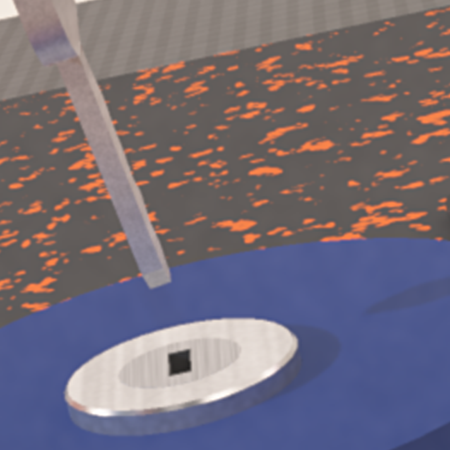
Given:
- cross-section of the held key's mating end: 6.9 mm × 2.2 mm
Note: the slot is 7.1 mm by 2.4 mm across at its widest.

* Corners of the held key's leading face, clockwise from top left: [149, 278], [169, 271], [171, 281], [150, 288]
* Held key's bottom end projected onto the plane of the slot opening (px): [179, 360]

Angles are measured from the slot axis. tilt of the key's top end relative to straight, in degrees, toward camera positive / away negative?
+11°

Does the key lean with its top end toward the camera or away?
toward
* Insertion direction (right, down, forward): [0.21, 0.89, 0.40]
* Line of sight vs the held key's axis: 62°
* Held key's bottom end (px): [160, 280]
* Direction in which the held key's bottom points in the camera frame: [0.30, 0.77, 0.57]
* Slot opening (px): [179, 362]
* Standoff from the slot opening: 8.8 mm
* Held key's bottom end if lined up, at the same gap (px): [159, 282]

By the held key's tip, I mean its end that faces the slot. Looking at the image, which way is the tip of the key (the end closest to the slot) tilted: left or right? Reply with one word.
right

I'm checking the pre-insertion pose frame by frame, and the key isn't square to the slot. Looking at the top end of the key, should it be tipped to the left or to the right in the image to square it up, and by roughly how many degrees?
To the right, about 7°
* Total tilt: 13°
